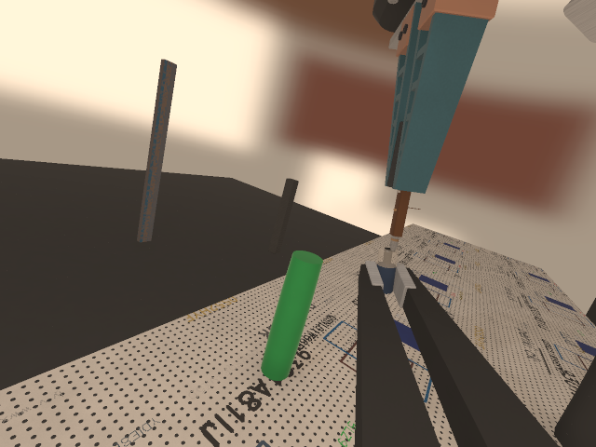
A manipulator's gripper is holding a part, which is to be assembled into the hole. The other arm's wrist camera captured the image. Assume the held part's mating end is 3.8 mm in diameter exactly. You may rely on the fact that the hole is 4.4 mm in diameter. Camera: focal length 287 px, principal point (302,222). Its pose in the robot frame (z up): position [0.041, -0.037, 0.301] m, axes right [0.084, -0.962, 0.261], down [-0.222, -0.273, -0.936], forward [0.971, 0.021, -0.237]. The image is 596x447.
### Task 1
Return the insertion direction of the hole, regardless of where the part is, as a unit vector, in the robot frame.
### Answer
[-0.01, -0.20, -0.98]
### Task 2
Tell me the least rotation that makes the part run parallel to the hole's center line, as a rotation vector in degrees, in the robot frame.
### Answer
[-4, -3, 1]
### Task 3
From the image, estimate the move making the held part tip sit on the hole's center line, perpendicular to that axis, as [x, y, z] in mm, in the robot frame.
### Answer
[5.0, 0.8, -0.2]
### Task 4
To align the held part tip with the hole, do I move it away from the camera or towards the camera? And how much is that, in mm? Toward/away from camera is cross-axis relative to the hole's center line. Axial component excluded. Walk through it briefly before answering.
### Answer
Tip at (392,250), hole at (388,248)
Gap along the axis ≈ 0.7 mm
Pushed straight in, it lands at (392,251)
Its miss has a component of 2.4 px towards the camera
Scale that way ≈ 0.53 px/mm
Offset = 2.4 / 0.53 = 4.5 mm
So: 4.5 mm away
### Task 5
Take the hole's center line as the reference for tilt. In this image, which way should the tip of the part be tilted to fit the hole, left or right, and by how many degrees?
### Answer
Right, 3 degrees
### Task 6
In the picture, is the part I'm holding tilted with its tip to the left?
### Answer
Yes
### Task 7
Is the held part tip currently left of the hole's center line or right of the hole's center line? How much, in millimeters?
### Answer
2.1 mm right
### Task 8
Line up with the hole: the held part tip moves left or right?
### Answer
Left
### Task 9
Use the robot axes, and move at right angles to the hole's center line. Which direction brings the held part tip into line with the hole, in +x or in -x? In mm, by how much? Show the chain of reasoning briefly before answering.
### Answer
Move right ≈ -2.1 mm, along [-0.24, -0.95, 0.20]
Move away from the camera ≈ 4.6 mm, along [0.97, -0.24, 0.04]
x: -2.1 × -0.24 + 4.6 × 0.97 = 5.0 mm
So: 5.0 mm +x
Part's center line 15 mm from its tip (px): (398,222)
